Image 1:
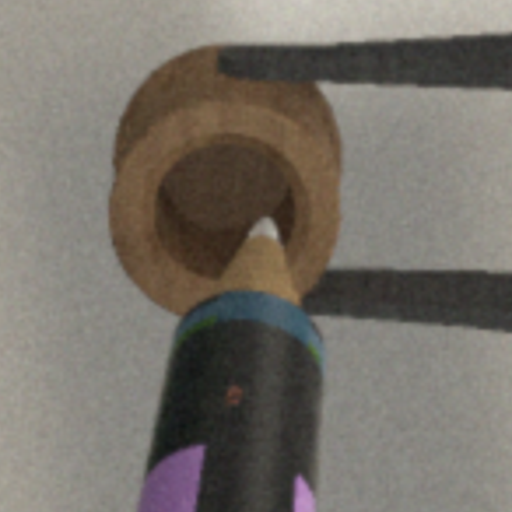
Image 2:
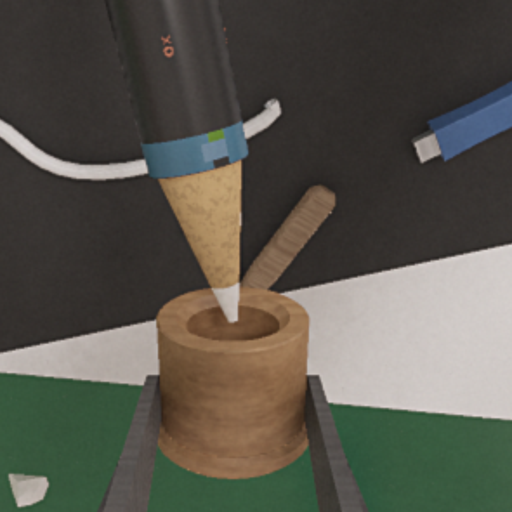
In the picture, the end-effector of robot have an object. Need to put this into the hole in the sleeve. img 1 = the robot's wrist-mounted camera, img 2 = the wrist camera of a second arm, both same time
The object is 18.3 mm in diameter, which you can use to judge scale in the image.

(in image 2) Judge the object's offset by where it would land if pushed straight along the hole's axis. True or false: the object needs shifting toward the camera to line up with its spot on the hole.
False
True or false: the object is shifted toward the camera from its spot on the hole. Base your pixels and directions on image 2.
True
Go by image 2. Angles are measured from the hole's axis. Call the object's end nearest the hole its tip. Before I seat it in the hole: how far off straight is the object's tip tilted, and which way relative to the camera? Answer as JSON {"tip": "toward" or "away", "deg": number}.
{"tip": "toward", "deg": 4}
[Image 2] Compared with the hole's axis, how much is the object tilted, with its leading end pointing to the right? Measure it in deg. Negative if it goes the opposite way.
+12
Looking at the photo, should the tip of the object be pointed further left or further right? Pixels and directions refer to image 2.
It should be pointed further left.
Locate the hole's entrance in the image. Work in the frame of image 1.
x=224, y=218
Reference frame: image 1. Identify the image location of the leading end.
x=265, y=222
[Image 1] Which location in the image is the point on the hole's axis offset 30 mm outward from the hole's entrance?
x=219, y=301
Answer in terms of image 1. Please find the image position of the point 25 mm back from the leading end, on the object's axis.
x=251, y=329
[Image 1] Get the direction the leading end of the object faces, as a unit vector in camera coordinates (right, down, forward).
[0.13, -0.64, 0.76]
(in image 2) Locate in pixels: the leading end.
x=232, y=320
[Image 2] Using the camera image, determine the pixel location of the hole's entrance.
x=232, y=315
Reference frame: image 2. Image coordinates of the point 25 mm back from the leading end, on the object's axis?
x=205, y=195
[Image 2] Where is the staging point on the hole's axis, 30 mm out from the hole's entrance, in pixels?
x=232, y=167
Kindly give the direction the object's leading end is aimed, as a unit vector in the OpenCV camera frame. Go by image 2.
[0.20, 0.89, 0.41]
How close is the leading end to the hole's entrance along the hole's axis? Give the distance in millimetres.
2 mm
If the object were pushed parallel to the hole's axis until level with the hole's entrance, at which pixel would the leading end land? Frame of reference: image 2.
x=232, y=327
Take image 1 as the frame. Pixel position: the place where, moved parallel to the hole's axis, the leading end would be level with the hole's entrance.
x=265, y=219
